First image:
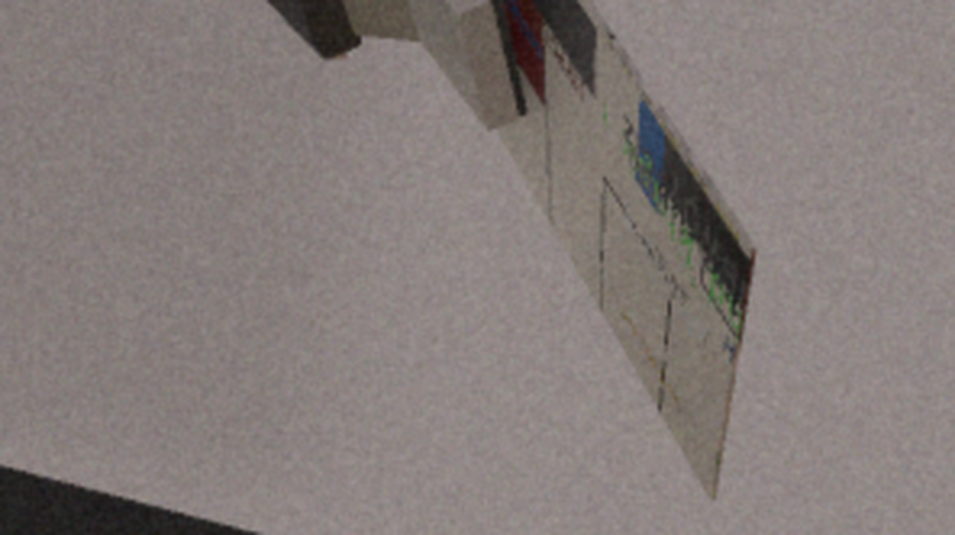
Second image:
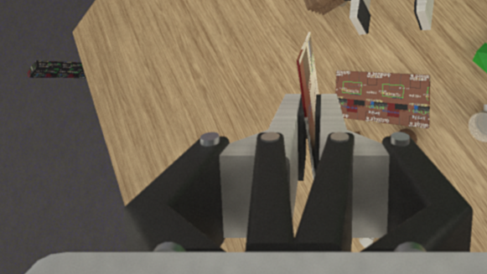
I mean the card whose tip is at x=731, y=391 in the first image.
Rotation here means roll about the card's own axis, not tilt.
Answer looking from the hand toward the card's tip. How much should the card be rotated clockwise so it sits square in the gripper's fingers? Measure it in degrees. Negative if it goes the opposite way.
8

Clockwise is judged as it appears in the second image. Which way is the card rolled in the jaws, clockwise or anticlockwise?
Anticlockwise

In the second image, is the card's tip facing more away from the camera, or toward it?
Away

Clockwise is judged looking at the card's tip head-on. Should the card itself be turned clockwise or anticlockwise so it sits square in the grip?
Anticlockwise
